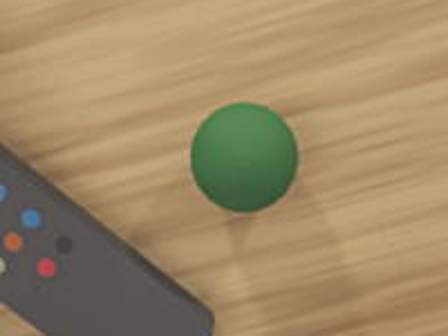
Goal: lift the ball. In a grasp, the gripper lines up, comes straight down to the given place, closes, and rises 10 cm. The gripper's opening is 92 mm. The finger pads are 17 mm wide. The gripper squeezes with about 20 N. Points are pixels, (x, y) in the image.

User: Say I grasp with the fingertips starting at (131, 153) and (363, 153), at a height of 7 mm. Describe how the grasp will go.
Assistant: It's held firmly, and lifts cleanly.
